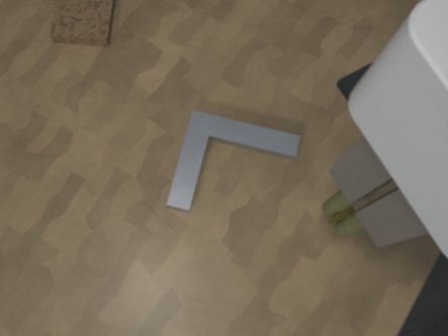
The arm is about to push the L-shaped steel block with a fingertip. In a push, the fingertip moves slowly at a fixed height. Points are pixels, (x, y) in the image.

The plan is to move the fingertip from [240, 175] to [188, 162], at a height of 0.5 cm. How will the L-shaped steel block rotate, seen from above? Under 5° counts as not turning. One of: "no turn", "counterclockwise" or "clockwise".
clockwise
